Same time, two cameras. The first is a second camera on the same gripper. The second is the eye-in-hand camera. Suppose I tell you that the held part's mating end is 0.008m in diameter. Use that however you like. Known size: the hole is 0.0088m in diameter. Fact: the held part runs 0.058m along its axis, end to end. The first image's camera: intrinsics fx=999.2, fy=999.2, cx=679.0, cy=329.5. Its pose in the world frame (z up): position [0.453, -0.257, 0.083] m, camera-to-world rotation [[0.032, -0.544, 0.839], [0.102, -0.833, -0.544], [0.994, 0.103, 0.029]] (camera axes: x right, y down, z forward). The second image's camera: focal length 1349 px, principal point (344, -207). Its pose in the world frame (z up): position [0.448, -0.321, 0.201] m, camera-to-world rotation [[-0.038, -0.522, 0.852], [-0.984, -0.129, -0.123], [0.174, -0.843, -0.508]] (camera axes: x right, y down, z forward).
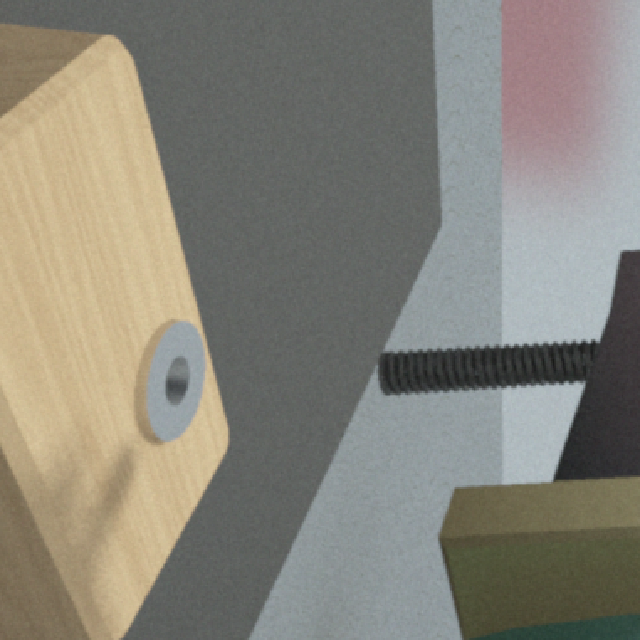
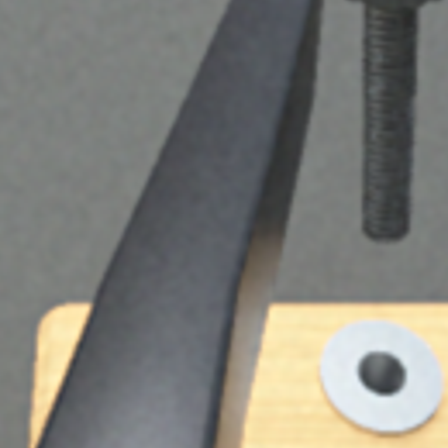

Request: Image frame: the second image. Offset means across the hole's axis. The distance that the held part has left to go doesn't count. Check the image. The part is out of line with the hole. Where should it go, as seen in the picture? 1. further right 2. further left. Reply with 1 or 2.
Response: 1
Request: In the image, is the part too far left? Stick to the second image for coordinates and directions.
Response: Yes
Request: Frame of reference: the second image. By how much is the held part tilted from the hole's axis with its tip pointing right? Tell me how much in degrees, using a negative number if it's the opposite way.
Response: 10
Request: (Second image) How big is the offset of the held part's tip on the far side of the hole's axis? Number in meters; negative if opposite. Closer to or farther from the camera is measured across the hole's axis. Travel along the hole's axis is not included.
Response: -0.0023
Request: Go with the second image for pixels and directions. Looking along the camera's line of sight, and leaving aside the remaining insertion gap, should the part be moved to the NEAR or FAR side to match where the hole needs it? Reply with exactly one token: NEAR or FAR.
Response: FAR
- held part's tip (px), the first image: (384, 373)
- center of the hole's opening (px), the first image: (177, 380)
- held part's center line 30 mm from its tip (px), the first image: (557, 363)
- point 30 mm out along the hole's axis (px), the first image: (350, 398)
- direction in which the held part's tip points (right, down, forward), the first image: [-1.00, 0.06, 0.03]
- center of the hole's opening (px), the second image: (382, 373)
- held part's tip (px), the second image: (385, 225)
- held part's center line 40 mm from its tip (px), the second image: (390, 23)
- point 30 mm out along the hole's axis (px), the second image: (417, 255)
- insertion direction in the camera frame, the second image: [-0.17, 0.84, 0.51]
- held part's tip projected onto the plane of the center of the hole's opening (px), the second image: (345, 372)
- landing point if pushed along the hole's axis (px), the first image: (170, 352)
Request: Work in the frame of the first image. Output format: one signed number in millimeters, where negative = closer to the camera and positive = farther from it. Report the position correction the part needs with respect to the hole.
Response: 4.3
